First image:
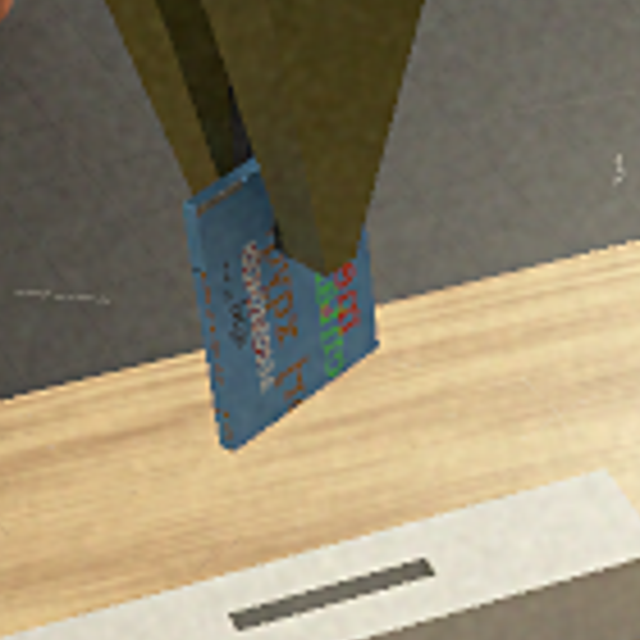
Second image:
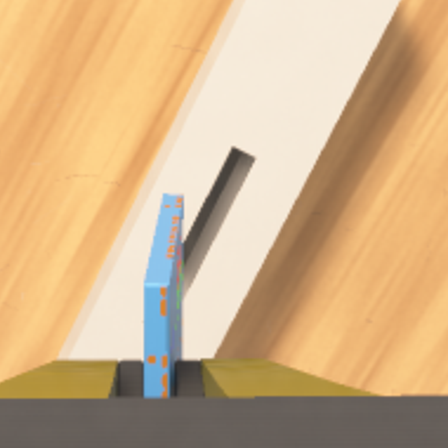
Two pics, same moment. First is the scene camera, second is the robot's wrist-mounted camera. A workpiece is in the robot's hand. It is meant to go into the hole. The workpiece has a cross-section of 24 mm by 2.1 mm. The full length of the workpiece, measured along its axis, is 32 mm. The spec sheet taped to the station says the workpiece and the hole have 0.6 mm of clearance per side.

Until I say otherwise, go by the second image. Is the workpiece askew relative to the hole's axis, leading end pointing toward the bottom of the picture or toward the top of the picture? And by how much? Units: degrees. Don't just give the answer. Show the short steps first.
Leading end at (173,304)
20 mm back along its center line: (163,371)
If it were straight, that would be at (178,367)
The difference has a component of 4.0 px toward the bottom of the picture
At about 10.3 px/mm, that's 4.0 / 10.3 = 0.4 mm
Its back end leans asin(0.4 / 20) = 1° that way, so its leading end points toward the top of the picture
=> 1° up
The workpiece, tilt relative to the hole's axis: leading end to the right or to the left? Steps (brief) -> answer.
Leading end at (173,304)
20 mm back along its center line: (163,371)
If it were straight, that would be at (178,367)
The difference has a component of 14.8 px to the left
At about 10.89 px/mm, that's 14.8 / 10.89 = 1.4 mm
Its back end leans asin(1.4 / 20) = 4° that way, so its leading end points to the right
=> Right
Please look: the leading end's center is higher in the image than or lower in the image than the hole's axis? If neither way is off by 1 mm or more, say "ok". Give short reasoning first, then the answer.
Leading end at (173,304), hole at (198,241)
Gap along the axis ≈ 27.9 mm
Pushed straight in, it lands at (167,240)
Its miss has a component of 1.7 px toward the top of the picture
Scale that way ≈ 7.76 px/mm
Offset = 1.7 / 7.76 = 0.2 mm
=> ok
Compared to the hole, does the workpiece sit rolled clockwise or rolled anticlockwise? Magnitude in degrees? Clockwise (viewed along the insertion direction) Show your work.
Across its leading end, its midline runs from (163,304) to (183,304)
Matched to the hole, that would run from (164,300) to (182,308)
So it's rolled about 26° anticlockwise
=> 26° anticlockwise
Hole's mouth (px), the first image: (333,594)
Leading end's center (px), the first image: (301,397)
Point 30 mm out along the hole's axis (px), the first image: (324,398)
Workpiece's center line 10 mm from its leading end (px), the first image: (291,324)
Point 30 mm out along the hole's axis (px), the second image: (211,311)
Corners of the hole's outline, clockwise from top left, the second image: (232,145), (256,157), (166,333), (142,322)
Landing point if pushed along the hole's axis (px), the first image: (310,578)
